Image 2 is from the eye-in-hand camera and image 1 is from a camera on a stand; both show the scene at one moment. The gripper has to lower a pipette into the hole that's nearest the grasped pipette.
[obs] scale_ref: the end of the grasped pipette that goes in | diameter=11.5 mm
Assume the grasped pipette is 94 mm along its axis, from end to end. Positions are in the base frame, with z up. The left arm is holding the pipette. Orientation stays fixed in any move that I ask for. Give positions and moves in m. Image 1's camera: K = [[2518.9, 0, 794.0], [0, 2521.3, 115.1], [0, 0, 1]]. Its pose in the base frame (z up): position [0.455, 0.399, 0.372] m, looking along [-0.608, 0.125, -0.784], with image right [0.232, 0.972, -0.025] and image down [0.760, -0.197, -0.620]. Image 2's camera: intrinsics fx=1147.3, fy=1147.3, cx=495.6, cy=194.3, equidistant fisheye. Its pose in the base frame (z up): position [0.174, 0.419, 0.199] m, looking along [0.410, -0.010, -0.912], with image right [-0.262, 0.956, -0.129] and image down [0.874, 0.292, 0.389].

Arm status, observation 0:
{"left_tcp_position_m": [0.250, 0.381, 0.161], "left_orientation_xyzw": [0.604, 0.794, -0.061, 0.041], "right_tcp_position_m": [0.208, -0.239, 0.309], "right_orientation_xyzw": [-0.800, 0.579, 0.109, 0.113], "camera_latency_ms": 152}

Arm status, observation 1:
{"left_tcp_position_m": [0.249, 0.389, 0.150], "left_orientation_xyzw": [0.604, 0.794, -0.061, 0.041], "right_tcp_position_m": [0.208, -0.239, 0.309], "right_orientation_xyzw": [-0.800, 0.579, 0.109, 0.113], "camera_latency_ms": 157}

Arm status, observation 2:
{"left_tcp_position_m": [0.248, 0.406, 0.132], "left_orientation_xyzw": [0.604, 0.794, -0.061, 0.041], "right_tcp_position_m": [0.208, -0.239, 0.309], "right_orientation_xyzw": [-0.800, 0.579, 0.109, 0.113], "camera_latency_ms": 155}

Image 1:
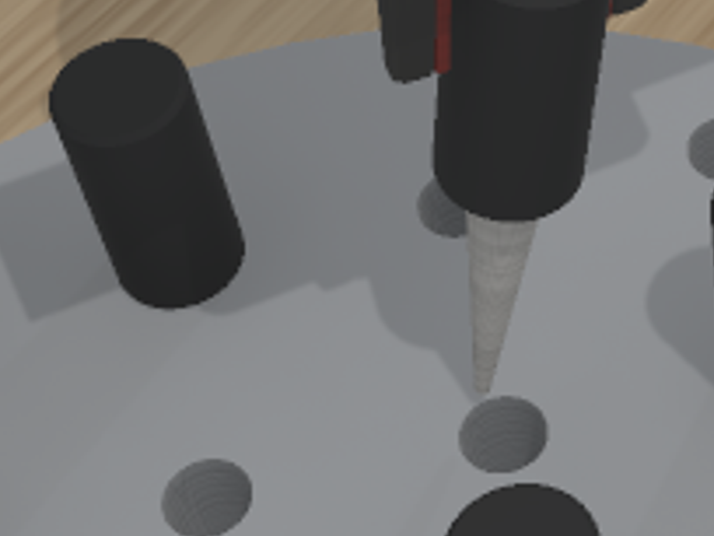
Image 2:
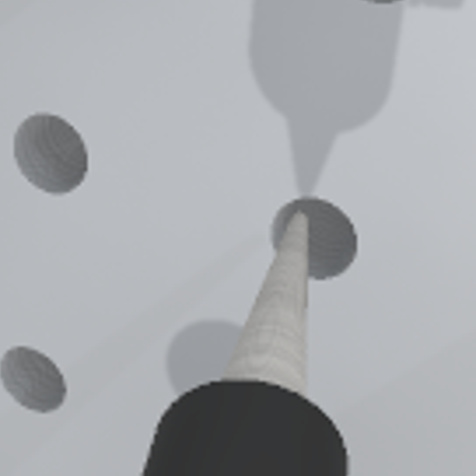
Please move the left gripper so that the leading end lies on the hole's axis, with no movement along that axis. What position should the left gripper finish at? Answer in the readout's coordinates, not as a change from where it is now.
[0.253, 0.408, 0.132]
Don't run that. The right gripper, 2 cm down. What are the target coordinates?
[0.208, -0.239, 0.289]
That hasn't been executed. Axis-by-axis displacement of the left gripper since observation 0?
[-0.002, 0.025, -0.029]
